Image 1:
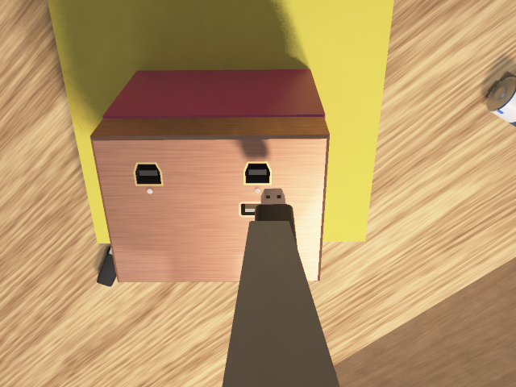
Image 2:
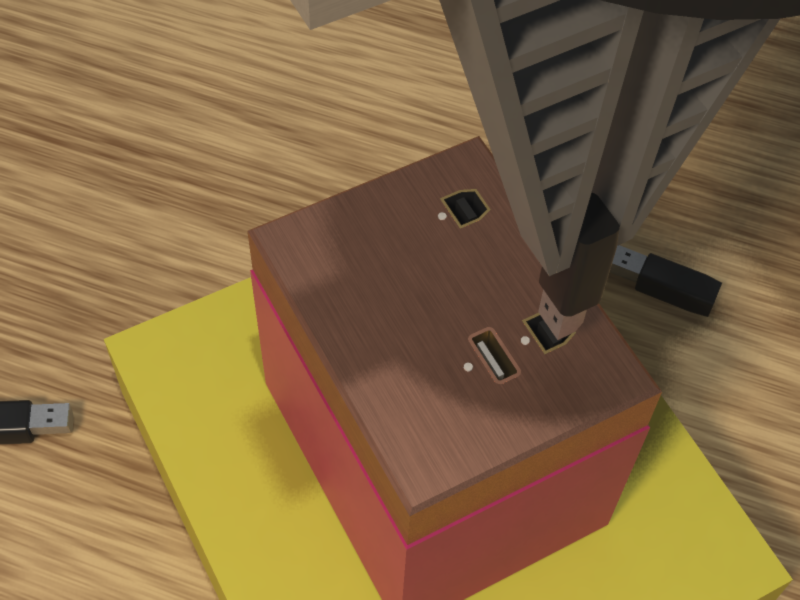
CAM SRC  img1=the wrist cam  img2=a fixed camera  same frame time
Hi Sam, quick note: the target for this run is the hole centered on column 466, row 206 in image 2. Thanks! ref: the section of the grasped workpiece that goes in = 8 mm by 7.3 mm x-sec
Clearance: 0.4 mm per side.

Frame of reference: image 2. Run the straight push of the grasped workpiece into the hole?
Not yet. Move the grasped workpiece 26.0 mm to the left and 35.5 mm away from the viewer. Then push it straight in.
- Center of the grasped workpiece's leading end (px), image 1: (272, 197)
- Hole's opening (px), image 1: (147, 174)
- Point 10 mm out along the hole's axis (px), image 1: (142, 187)
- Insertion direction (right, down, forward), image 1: [0.00, -0.50, 0.87]
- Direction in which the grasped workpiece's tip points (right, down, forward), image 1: [0.00, -0.50, 0.87]
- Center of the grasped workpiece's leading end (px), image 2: (562, 319)
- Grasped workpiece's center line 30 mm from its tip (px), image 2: (582, 241)
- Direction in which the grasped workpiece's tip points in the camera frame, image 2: [-0.02, 0.53, 0.85]
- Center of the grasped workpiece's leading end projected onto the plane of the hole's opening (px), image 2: (554, 350)
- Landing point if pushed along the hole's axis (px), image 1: (271, 178)
